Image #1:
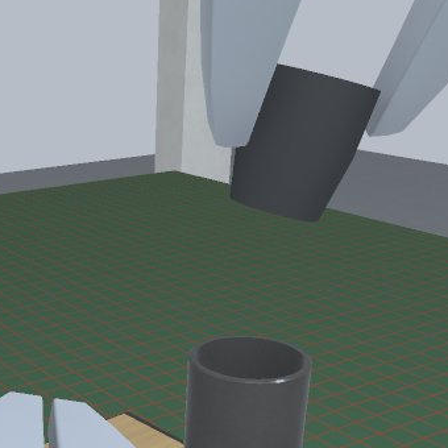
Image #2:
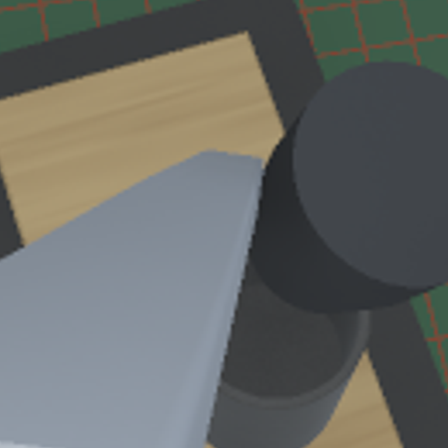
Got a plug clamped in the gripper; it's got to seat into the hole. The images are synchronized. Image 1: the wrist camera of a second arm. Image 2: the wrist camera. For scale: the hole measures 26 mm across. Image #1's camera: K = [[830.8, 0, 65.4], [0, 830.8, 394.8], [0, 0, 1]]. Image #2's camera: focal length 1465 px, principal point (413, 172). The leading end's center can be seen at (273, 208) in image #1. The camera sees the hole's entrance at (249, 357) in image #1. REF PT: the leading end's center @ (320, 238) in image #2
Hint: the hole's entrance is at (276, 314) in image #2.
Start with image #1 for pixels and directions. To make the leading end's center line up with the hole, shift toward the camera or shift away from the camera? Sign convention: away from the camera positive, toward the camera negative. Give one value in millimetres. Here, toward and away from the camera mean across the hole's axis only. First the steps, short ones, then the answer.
Image #1: leading end at (273, 208), hole at (249, 357)
Image #2: leading end at (320, 238), hole at (276, 314)
Let g be the gap along the axis, d the offset away from image #1's camera, and s the offset to the right in image #1
s ≈ 2.5 mm
In image #1 it looks 33.7 mm out along the axis: 0.92 g + 0.38 d = 33.7
In image #2 it looks 11.0 mm out along the axis: 0.26 g + 0.91 d - 0.31 s = 11.0
Solving: g = 35.5 mm, d = 2.8 mm
Final answer: -2.8

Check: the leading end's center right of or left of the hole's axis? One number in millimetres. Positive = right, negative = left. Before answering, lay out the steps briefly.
Leading end at (273, 208), hole at (249, 357)
Gap along the axis ≈ 35.3 mm
Pushed straight in, it lands at (260, 353)
Its miss has a component of 10.5 px right
Scale that way ≈ 4.22 px/mm
Offset = 10.5 / 4.22 = 2.5 mm
Final answer: 2.5

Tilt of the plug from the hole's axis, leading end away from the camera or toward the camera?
Toward

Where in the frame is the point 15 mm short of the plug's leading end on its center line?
(295, 141)

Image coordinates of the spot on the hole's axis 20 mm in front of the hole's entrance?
(256, 277)

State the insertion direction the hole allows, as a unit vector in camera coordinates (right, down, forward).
[0.02, 0.90, 0.43]

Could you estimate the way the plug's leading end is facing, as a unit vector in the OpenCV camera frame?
[-0.23, 0.90, 0.37]

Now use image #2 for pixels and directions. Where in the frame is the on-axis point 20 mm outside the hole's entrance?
(285, 278)

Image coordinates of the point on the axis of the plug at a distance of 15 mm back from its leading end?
(361, 205)

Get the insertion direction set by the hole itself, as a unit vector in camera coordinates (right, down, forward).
[-0.15, 0.35, 0.93]

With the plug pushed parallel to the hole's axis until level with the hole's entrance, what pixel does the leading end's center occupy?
(299, 308)
